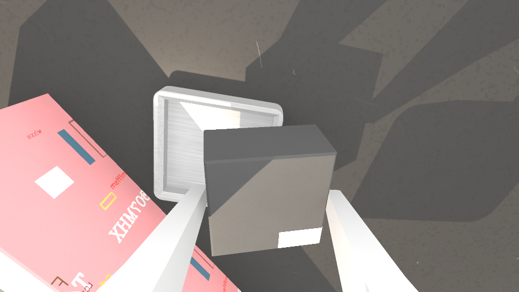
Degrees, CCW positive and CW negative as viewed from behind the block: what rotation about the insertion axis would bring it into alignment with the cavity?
-8°
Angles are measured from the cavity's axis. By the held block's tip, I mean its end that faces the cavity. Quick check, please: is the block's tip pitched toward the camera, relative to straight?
Yes
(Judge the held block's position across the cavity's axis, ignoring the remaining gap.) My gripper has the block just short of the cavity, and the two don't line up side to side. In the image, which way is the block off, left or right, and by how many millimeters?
Right, 20.2 mm
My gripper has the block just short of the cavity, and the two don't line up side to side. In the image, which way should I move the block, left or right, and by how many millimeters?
Left, 20.2 mm
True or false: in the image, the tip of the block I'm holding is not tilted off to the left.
False
